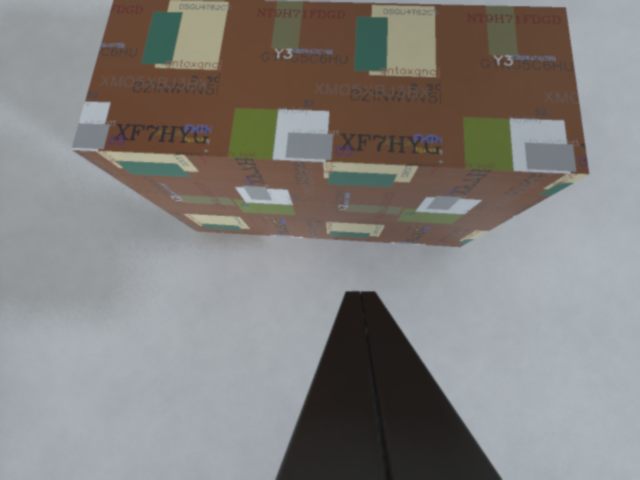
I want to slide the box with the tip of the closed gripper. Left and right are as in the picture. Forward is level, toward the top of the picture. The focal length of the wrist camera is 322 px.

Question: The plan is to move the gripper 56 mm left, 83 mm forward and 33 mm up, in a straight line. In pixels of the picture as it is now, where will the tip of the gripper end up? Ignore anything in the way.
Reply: [183, 24]

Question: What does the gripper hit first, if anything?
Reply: The box

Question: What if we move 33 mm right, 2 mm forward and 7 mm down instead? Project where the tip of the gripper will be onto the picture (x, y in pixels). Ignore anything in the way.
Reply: [448, 291]

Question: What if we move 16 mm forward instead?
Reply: [358, 251]

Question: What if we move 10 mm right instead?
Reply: [388, 297]

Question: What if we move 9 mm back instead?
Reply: [360, 323]
